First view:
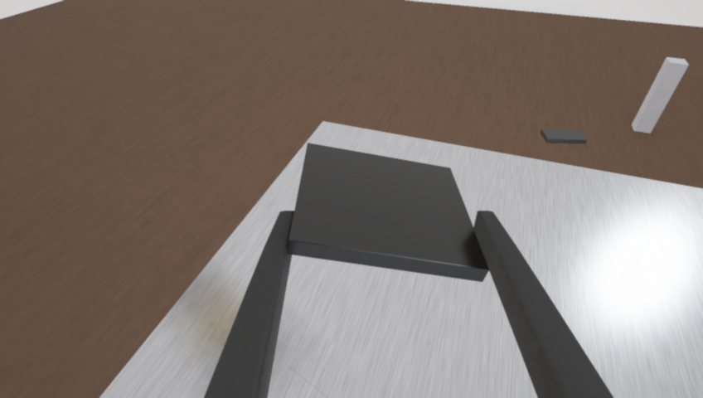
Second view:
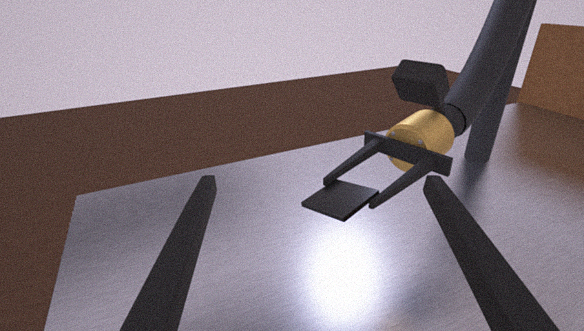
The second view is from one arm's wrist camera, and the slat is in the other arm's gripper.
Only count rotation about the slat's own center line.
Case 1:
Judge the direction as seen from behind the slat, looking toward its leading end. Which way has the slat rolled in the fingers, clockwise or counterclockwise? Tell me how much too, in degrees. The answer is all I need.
11.3 degrees clockwise

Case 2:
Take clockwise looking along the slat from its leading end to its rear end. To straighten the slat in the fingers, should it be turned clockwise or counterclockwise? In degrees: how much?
11.3 degrees clockwise

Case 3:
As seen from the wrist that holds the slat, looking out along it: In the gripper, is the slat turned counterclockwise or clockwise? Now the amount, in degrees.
11.3 degrees clockwise
